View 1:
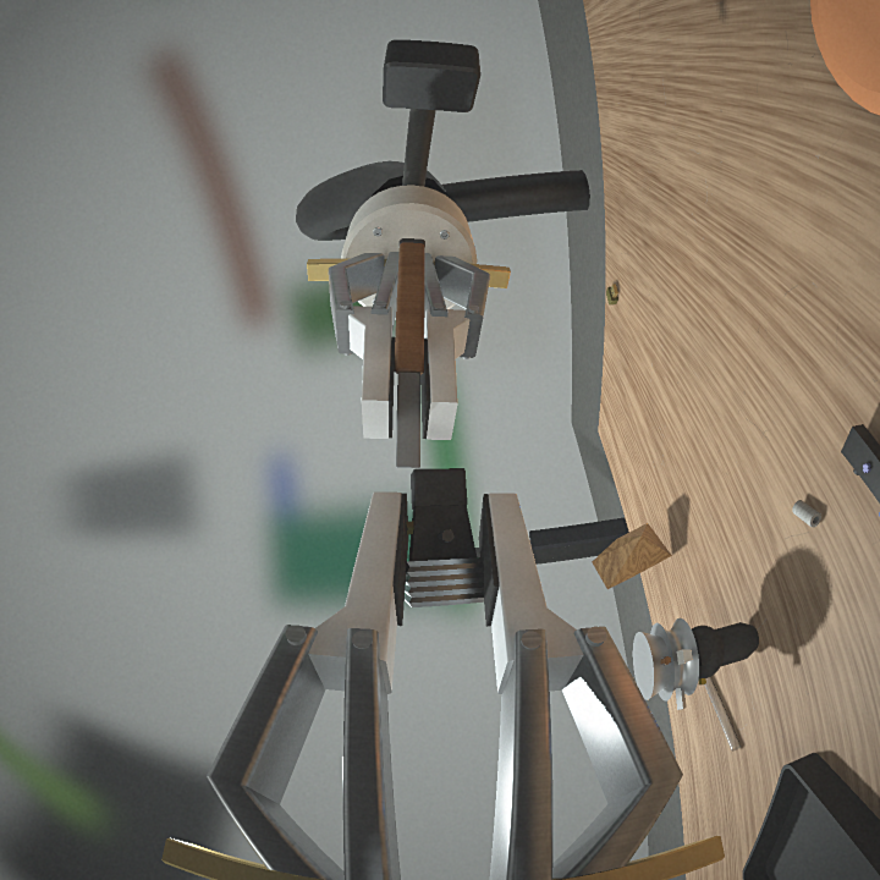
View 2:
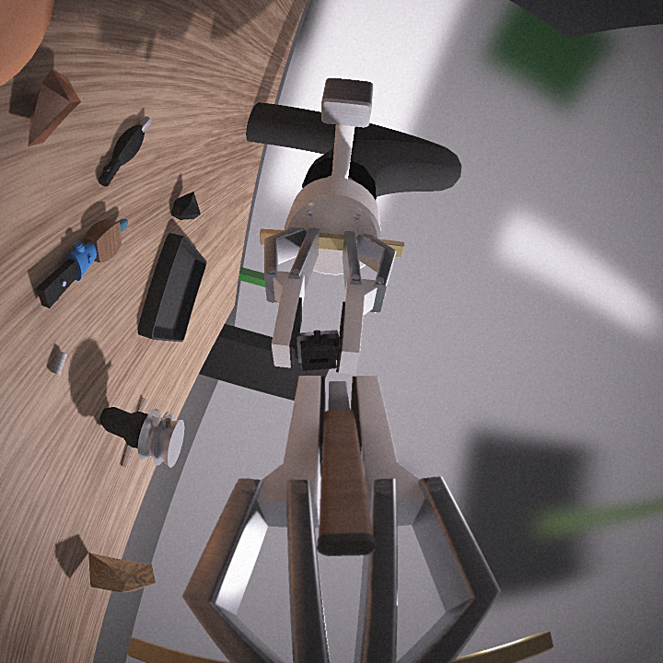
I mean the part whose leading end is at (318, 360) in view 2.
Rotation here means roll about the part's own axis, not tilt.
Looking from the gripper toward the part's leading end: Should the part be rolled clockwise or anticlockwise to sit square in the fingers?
anticlockwise

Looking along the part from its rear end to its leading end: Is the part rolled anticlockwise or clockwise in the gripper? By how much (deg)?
clockwise, 10 degrees

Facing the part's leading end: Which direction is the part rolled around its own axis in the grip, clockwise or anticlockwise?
anticlockwise

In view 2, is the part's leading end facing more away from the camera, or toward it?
toward
